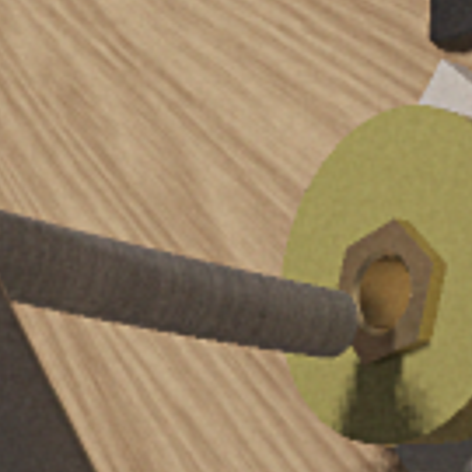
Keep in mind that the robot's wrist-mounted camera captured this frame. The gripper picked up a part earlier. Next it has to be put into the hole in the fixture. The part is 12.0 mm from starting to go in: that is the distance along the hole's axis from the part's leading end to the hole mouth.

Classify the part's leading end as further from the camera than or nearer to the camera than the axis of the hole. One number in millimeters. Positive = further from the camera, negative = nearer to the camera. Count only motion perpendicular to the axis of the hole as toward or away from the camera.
-1.2
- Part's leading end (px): (332, 324)
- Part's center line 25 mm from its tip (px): (229, 305)
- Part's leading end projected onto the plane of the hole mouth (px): (379, 328)
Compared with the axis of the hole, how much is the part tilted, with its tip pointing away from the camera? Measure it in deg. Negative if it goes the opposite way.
4
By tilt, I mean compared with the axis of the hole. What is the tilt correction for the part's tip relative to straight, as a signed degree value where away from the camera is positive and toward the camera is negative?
-4°
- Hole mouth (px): (379, 292)
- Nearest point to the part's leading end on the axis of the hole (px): (333, 286)
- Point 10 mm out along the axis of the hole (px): (341, 287)
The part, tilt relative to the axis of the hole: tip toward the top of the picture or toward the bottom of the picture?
Down
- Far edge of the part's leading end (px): (308, 321)
